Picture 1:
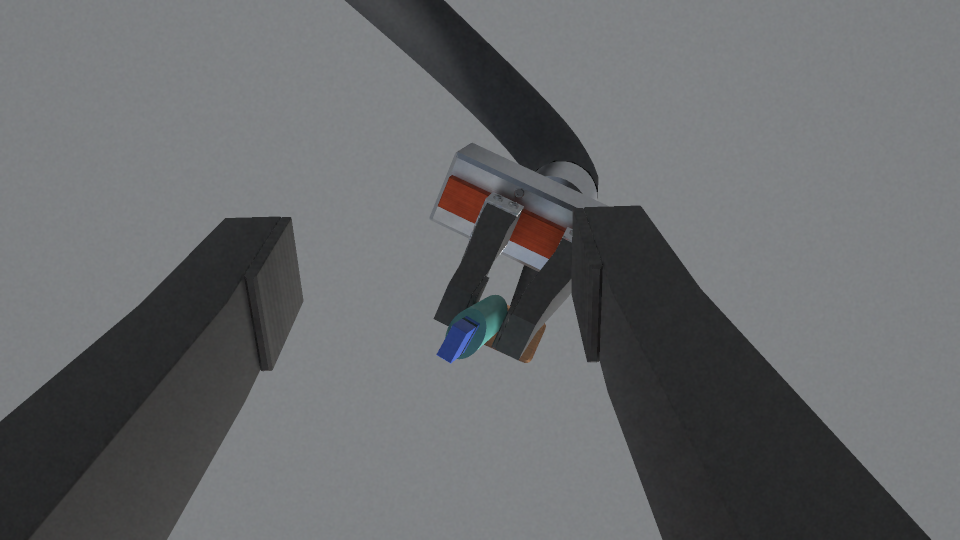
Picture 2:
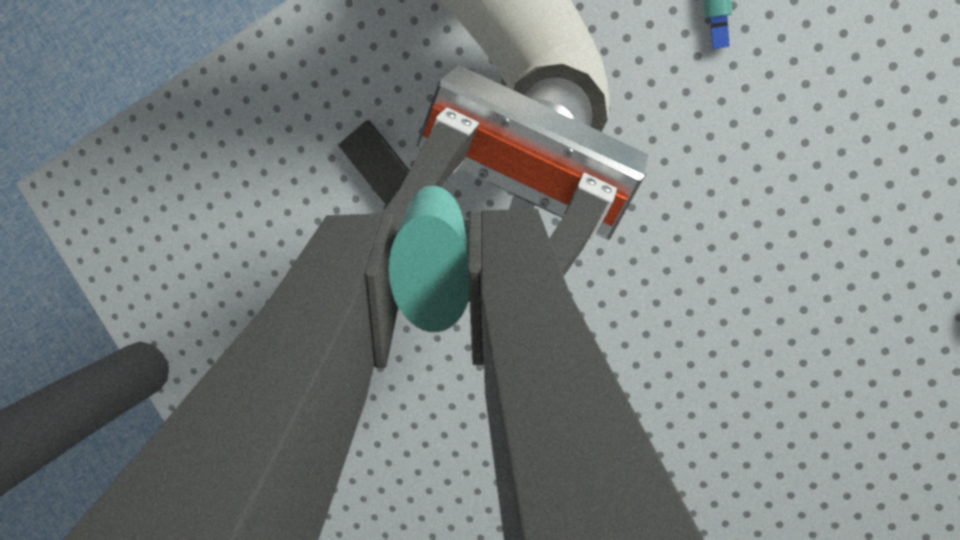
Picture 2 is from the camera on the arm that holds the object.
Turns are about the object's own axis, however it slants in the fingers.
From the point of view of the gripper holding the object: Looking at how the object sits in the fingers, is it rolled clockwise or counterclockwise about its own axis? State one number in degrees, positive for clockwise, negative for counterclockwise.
-4

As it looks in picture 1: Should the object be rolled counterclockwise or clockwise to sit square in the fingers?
counterclockwise
